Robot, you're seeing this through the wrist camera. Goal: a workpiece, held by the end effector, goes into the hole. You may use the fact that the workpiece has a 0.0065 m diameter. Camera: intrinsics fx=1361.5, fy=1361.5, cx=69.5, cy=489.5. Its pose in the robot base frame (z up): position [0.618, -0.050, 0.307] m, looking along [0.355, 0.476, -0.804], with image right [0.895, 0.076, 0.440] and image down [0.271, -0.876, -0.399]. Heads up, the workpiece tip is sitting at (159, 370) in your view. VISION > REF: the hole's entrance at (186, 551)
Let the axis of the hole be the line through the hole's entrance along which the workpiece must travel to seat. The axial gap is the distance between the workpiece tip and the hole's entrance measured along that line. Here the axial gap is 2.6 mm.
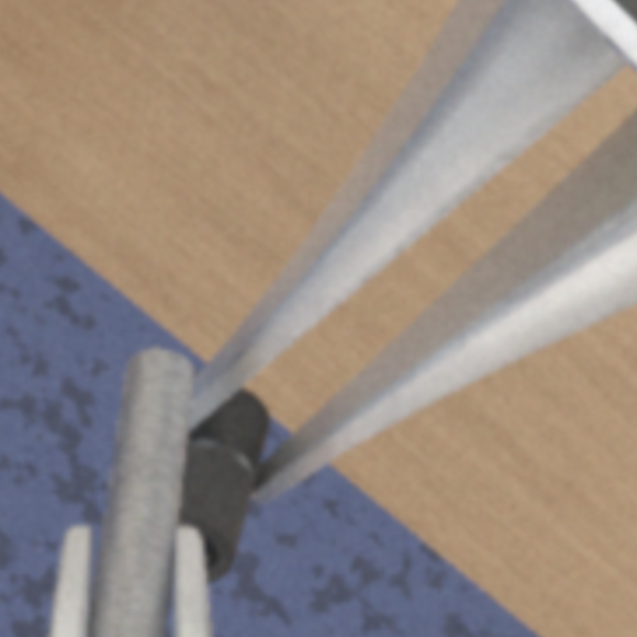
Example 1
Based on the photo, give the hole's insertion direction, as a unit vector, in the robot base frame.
[0.30, 0.94, -0.16]
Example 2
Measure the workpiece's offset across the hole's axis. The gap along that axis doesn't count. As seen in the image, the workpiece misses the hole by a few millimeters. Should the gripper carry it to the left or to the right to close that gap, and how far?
To the right, 8 mm
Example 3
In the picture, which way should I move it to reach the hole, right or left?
right
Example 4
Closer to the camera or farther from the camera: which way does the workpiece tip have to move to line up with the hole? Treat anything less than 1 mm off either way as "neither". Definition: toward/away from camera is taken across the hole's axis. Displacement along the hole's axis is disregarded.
Farther
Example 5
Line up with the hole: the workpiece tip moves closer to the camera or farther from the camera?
Farther
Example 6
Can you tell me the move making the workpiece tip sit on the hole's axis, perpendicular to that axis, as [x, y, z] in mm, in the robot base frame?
[15.0, -8.4, -21.0]
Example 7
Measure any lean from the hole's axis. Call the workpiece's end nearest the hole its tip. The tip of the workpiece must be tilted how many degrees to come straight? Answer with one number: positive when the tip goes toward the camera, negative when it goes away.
-11°
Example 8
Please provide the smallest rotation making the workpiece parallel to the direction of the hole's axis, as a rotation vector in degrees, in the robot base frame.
[-7, 0, -13]
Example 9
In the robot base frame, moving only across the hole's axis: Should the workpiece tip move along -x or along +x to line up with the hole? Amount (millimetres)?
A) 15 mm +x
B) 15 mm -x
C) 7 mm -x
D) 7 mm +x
A
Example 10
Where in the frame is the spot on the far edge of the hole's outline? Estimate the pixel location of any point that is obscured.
(179, 570)
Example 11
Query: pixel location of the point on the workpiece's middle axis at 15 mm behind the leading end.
(142, 503)
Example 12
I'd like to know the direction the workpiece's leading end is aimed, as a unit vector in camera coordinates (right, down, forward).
[0.14, -0.83, 0.53]
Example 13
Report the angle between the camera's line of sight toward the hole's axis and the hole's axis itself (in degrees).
48
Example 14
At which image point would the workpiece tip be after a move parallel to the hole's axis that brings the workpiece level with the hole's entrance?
(166, 353)
